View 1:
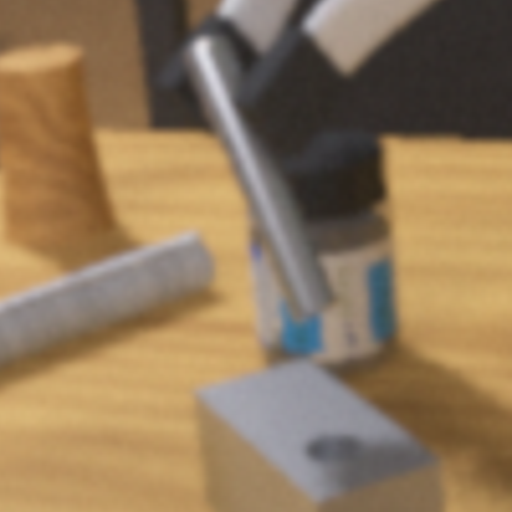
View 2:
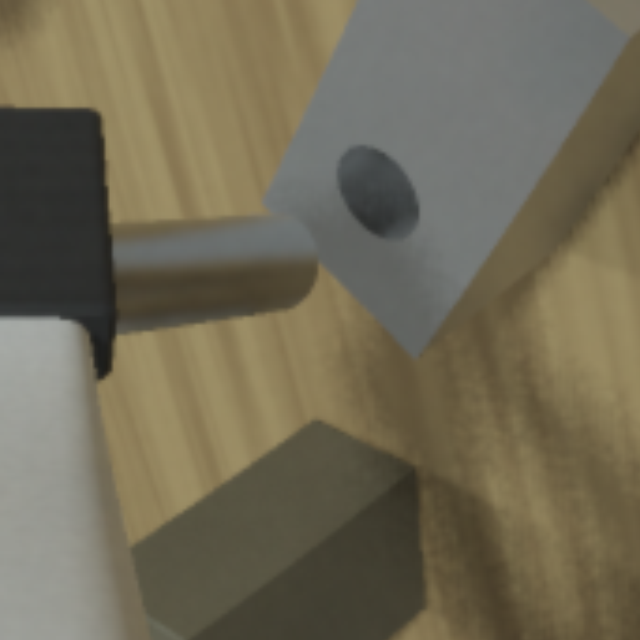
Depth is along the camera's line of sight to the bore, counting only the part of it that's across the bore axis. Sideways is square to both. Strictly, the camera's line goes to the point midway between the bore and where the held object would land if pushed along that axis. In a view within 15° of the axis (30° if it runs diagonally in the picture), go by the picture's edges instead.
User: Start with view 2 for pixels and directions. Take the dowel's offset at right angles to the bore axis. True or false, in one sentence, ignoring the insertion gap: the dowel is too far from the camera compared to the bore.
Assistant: False, it is not too far from the camera.
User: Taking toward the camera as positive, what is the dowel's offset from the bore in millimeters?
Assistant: 10.5 mm
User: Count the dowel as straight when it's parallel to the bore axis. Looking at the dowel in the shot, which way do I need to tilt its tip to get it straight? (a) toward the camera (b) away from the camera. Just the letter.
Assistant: a
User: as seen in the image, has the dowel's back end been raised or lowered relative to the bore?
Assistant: it's been raised.
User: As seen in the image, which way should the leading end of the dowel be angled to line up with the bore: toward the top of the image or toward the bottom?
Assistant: top
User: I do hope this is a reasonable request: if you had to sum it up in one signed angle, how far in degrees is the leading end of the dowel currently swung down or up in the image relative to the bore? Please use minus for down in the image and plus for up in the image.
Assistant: -14°
